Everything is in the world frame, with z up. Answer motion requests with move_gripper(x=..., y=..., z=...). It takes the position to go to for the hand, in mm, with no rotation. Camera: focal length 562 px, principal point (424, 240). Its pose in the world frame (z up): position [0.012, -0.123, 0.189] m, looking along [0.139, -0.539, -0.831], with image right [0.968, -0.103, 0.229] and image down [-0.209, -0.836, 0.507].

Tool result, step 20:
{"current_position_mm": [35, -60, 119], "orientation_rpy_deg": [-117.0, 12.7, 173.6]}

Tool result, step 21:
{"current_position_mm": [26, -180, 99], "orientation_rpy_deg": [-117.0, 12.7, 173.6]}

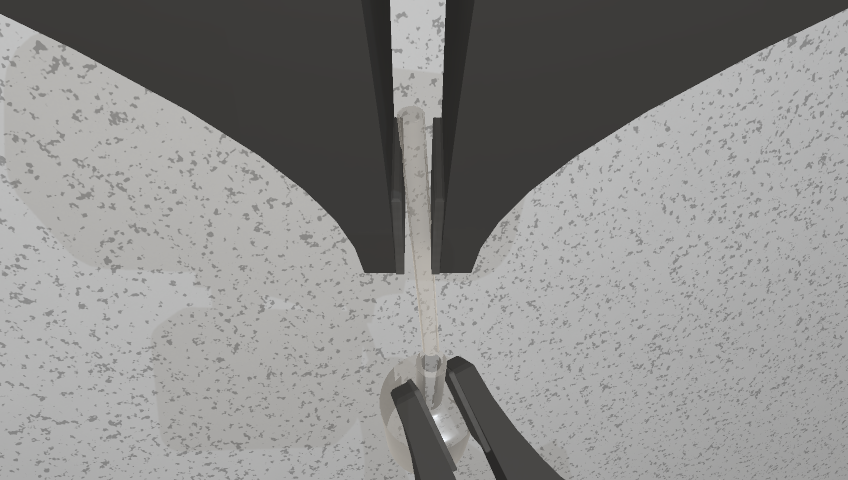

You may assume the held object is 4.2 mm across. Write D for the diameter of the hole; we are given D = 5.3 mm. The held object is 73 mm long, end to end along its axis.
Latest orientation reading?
[-117.0, 12.7, 173.6]
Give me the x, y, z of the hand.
[26, -180, 99]
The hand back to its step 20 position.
move_gripper(x=35, y=-60, z=119)
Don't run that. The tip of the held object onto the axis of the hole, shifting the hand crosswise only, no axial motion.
move_gripper(x=26, y=-180, z=100)
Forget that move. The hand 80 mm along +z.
move_gripper(x=26, y=-180, z=179)
